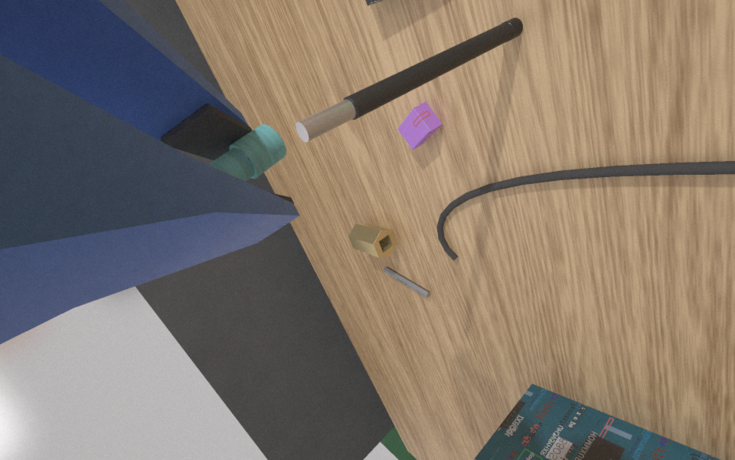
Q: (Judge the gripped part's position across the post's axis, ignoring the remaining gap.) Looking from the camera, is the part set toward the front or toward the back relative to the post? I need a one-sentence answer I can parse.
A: It is set toward the front.
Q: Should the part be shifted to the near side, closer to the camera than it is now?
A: No
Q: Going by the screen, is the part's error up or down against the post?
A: The error is up on the screen.
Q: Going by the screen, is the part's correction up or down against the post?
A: The correction is down on the screen.
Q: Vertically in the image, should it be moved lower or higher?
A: Lower
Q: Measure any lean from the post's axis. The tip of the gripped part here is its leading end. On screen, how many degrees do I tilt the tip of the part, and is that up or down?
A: 7.9°, down
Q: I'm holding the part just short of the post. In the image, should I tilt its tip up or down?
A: Down
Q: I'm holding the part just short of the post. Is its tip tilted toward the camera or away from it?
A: Away from the camera.
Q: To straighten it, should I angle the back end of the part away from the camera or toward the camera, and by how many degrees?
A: Away from the camera, 4.8 degrees
